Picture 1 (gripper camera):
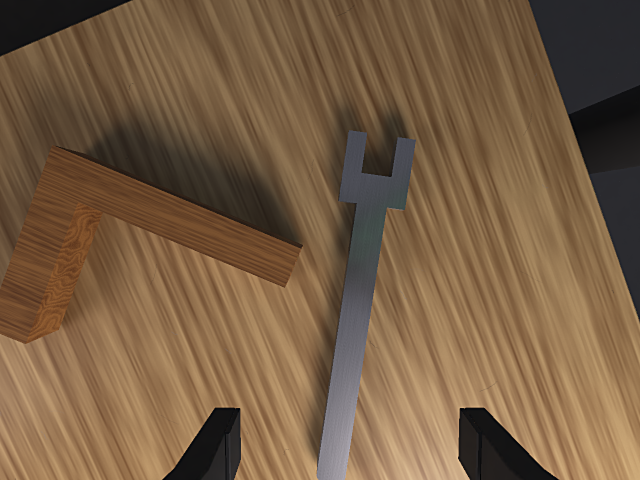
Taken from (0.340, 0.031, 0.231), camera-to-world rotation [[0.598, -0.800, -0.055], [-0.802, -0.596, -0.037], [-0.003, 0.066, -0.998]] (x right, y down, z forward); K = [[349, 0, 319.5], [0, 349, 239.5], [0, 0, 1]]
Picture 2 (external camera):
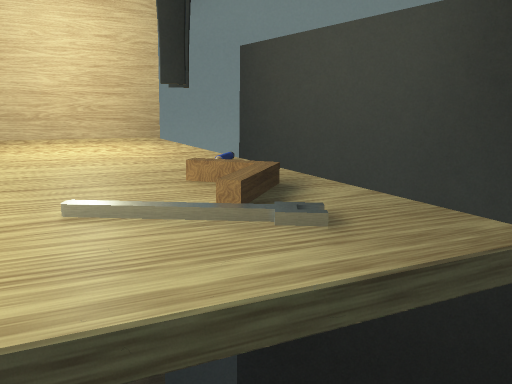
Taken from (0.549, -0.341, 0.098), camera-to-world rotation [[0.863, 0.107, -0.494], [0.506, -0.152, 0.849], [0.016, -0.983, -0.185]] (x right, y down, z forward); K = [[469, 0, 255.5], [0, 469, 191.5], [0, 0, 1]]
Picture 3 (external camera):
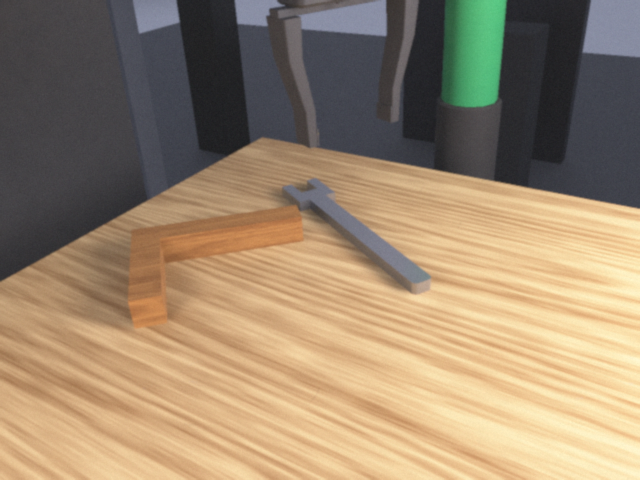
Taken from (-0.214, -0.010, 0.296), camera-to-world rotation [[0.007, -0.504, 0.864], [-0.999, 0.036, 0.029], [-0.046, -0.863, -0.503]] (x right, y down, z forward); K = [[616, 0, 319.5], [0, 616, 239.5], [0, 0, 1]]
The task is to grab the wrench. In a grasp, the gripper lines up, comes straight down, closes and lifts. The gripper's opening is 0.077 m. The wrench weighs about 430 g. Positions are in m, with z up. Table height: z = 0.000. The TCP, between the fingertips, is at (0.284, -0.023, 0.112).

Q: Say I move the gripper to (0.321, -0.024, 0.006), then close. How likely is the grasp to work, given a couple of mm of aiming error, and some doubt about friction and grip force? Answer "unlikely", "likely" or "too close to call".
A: likely

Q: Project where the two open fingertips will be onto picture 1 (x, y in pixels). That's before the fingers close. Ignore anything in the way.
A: (311, 290) and (430, 290)

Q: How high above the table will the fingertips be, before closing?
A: 0.006 m
